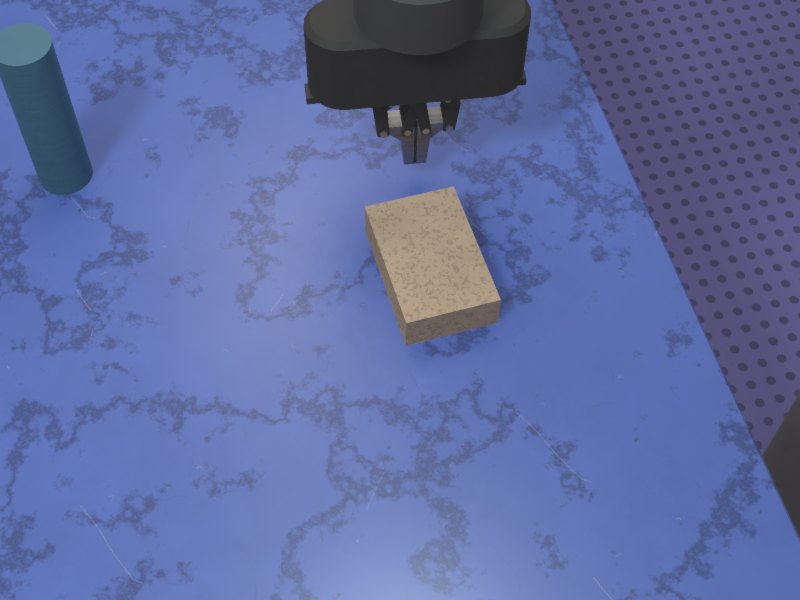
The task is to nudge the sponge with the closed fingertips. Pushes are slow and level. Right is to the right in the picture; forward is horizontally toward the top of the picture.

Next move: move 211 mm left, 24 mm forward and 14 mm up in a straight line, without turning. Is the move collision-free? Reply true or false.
false
